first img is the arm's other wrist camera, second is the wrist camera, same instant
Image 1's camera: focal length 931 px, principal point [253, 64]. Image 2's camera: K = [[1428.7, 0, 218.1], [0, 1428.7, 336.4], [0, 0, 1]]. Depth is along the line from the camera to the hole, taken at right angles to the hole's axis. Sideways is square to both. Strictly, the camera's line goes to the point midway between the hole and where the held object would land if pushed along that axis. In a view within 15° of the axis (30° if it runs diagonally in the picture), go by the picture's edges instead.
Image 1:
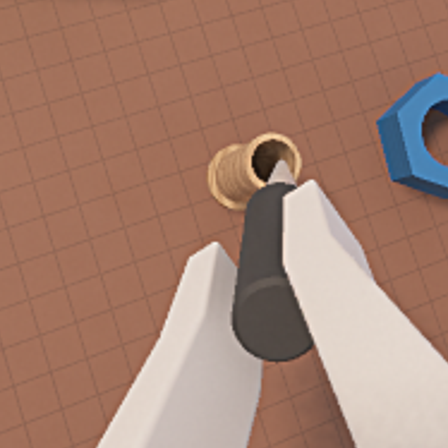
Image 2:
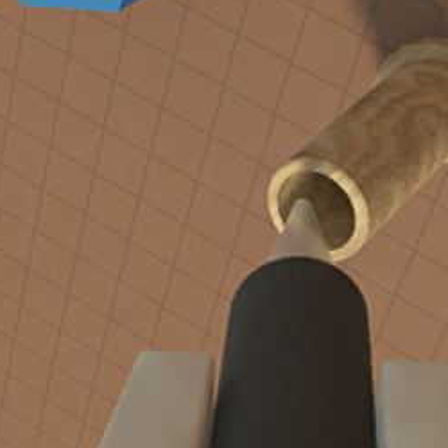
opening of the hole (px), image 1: [273, 162]
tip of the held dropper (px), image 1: [281, 164]
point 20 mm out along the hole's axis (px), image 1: [296, 152]
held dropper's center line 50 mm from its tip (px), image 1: [279, 239]
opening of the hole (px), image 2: [315, 211]
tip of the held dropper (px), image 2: [303, 206]
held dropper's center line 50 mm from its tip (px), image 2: [296, 375]
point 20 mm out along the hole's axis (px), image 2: [239, 282]
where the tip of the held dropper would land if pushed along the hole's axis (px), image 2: [310, 200]
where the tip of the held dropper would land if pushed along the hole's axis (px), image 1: [279, 165]

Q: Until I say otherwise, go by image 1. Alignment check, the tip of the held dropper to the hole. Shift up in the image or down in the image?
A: up

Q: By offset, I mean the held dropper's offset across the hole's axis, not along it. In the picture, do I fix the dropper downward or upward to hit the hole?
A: Fix it upward in the picture.

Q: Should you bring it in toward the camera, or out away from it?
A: In toward the camera

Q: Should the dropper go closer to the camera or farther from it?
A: Closer

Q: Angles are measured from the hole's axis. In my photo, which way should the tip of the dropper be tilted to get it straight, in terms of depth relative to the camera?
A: Toward the camera

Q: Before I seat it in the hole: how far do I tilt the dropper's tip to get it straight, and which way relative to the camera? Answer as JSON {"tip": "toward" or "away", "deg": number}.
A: {"tip": "toward", "deg": 24.6}

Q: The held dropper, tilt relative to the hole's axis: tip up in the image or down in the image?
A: up

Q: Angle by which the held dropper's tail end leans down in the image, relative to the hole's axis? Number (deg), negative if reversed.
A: 15.4
